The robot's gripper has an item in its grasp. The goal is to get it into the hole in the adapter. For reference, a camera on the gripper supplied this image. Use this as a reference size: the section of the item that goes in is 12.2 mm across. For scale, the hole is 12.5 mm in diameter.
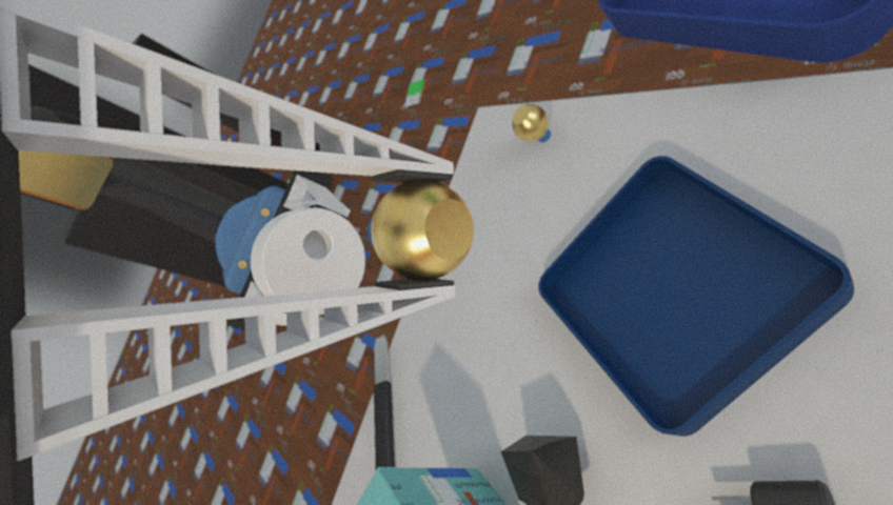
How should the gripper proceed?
Move the item 0.0040 m toward the bottom of the picture and 0.0014 m further from the camera. Then slide it straight in.

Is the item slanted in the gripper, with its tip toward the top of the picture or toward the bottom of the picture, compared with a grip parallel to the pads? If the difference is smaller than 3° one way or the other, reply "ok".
ok
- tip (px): (383, 232)
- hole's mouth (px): (318, 244)
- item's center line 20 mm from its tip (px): (418, 230)
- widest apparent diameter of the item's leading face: 36 px
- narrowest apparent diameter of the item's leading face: 31 px
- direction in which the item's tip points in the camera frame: [-0.61, -0.01, 0.80]
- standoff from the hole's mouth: 0.0577 m
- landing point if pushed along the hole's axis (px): (315, 234)
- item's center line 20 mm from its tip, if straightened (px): (418, 230)
